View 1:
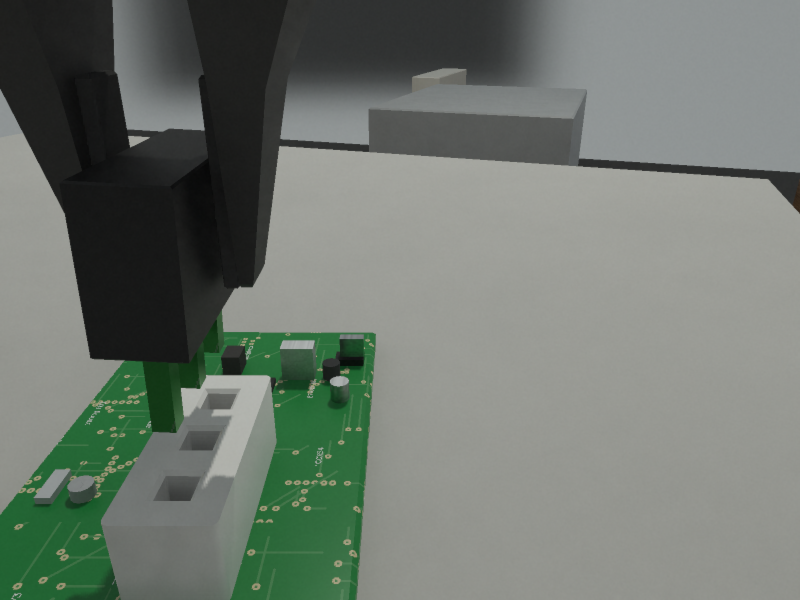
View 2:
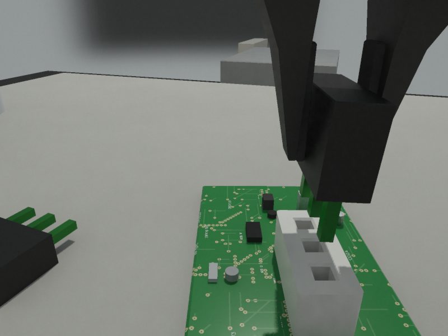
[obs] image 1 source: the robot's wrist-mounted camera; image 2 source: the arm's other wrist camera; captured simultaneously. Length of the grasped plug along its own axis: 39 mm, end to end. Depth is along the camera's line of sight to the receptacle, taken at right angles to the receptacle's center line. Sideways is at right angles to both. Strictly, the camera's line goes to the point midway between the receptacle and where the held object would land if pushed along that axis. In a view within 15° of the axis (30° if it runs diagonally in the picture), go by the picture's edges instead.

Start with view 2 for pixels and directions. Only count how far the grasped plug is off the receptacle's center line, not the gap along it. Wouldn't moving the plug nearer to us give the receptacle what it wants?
Yes
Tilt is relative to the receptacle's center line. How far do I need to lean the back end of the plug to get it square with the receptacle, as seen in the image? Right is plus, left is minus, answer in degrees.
-3°
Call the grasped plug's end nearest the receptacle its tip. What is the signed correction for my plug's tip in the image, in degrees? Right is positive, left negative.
3°
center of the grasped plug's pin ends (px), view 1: (192, 382)
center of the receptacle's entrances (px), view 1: (199, 437)
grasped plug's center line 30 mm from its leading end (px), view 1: (175, 211)
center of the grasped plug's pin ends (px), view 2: (314, 214)
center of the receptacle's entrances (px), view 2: (313, 244)
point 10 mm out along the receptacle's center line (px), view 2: (316, 217)
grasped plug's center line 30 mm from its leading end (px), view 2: (332, 118)
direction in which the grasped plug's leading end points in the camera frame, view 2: [-0.06, 0.91, 0.42]
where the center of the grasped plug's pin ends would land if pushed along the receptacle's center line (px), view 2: (310, 241)
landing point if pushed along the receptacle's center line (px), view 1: (200, 431)
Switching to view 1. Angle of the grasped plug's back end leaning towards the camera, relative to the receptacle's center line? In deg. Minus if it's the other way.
1
